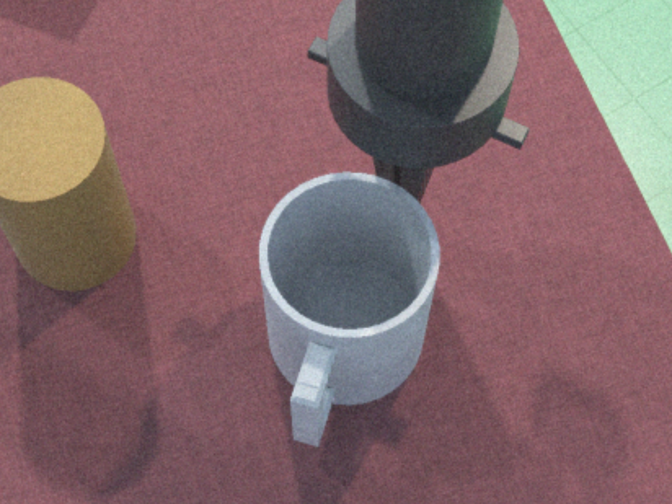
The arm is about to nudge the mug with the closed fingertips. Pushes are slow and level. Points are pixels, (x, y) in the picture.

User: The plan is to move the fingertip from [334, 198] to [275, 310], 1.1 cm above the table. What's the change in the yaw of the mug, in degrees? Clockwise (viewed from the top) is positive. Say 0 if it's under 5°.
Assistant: -40
